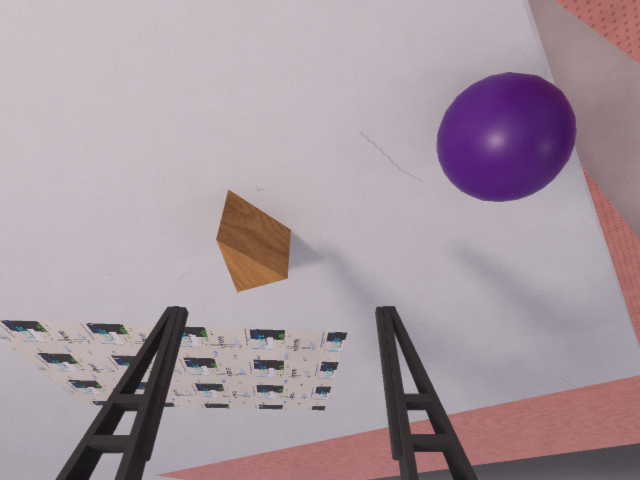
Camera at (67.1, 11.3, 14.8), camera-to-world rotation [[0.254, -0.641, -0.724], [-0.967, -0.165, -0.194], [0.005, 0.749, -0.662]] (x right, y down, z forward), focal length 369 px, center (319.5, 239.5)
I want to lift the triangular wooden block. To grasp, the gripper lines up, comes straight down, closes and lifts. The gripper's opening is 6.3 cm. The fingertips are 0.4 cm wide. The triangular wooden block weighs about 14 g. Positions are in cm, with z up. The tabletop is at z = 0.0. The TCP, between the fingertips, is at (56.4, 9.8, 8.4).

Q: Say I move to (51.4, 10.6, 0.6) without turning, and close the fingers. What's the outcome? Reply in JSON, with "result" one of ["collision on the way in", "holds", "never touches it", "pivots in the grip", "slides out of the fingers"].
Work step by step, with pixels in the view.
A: Open fingertips: (204, 232) and (315, 232)
Their height above the table: 0.6 cm
Way in: clear.
The fingers overlap it by 2.9 cm from their tips.
Width at the pads: 2.6 cm
Once gripped, the pads press on it about 20° from head-on.
Weight: about 14 g
Center of mass: (252, 245), 0.5 cm horizontally from the middle of where it's gripped
The pads can hold that.
Answer: {"result": "holds"}
